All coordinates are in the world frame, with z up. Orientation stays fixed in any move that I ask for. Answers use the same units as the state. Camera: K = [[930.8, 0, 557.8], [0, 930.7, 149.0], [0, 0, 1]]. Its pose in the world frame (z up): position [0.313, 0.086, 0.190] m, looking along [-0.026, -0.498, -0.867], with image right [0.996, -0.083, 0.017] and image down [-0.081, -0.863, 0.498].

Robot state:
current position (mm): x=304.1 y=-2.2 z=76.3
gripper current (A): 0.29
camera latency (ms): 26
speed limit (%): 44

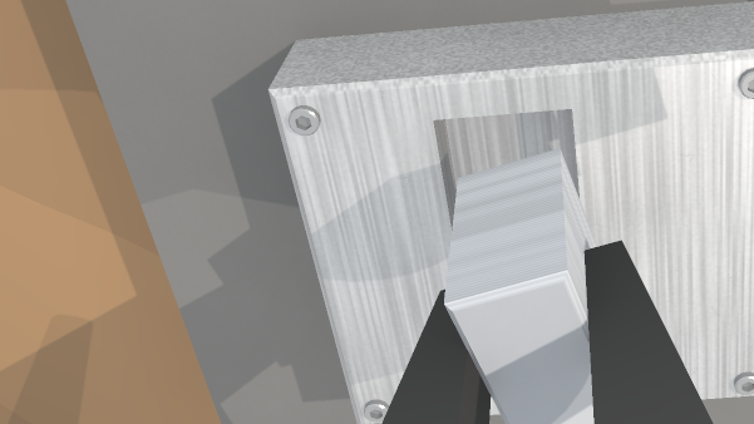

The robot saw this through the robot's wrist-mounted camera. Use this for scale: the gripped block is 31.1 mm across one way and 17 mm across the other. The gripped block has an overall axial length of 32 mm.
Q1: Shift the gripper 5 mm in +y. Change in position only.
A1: x=0.0 y=5.0 z=0.0
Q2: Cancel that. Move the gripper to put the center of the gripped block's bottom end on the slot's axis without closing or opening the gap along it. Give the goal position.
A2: x=299.0 y=-5.9 z=76.3
